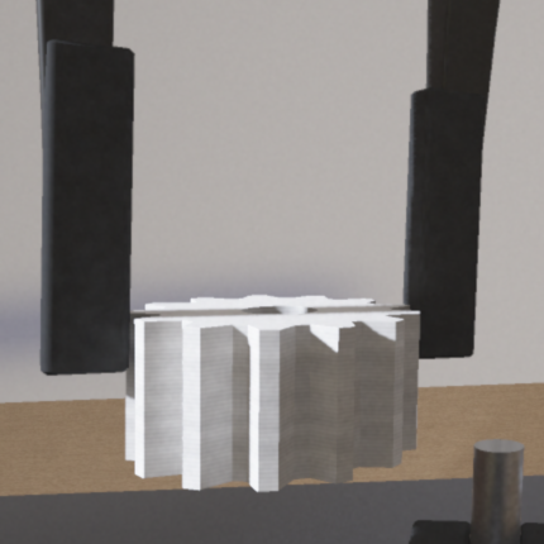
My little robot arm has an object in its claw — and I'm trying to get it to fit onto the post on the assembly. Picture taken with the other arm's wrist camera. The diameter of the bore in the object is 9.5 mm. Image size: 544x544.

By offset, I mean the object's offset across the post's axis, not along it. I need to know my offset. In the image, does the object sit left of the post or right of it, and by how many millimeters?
Left of it, 30.0 mm
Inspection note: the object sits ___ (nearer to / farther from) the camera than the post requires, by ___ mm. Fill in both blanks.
Nearer to, 8.2 mm
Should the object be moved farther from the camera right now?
Yes
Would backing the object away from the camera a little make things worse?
No
